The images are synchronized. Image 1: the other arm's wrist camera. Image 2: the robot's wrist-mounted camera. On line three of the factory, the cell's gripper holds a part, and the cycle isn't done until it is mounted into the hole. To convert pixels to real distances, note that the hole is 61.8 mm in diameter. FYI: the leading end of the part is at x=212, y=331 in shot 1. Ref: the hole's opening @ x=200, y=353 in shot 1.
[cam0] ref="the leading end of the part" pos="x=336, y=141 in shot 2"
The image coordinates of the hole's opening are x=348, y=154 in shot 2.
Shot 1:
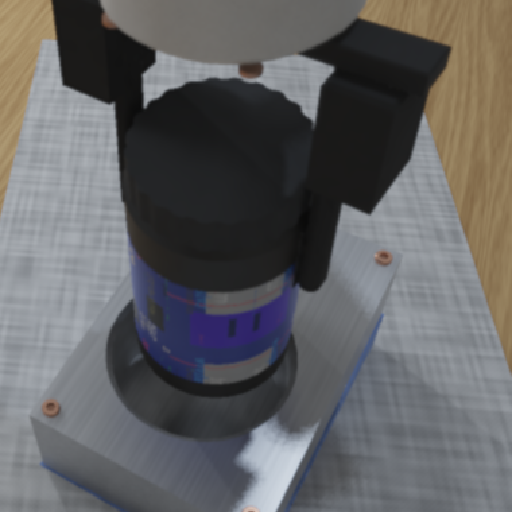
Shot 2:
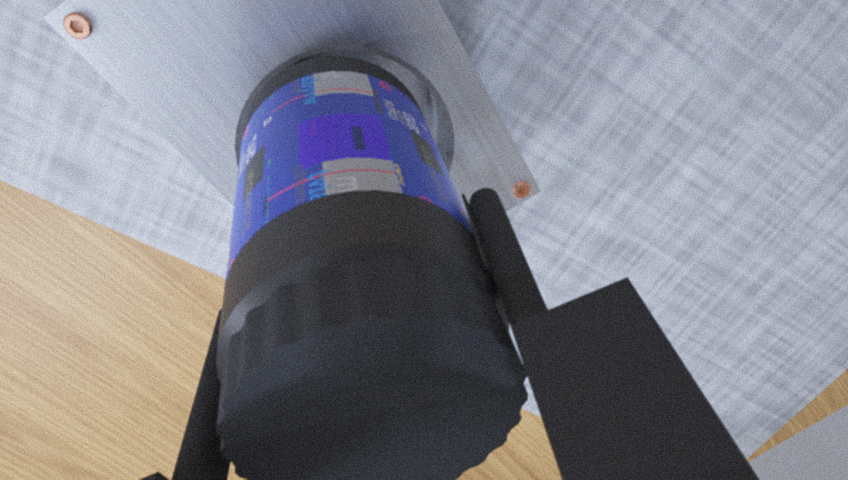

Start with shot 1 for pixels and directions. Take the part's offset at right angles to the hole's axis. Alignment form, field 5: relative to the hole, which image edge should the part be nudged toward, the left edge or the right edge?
Left edge
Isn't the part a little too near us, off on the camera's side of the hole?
No
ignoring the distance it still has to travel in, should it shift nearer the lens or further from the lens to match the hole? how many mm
nearer the lens, 6.4 mm
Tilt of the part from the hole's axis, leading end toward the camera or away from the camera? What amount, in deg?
Away, 2°
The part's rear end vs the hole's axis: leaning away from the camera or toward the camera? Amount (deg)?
Toward, 2°
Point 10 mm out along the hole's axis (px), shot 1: x=201, y=338
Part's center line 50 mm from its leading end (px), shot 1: x=216, y=249
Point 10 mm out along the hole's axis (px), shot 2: x=350, y=170
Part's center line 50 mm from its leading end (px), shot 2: x=353, y=247
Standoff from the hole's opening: 4.3 mm
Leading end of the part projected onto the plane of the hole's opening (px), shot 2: x=336, y=135
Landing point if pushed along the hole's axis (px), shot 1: x=211, y=338
